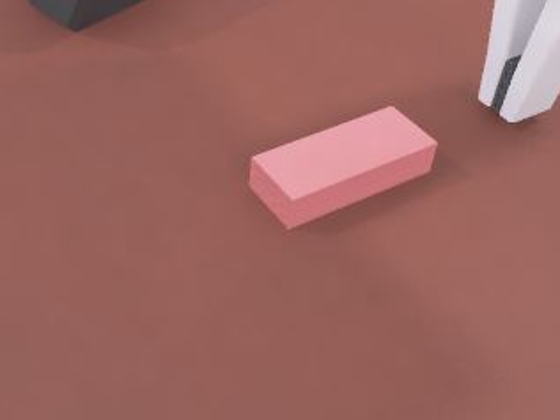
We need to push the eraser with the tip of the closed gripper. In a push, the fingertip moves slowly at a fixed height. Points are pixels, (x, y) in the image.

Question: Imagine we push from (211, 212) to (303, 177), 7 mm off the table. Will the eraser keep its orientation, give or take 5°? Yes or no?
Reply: Yes
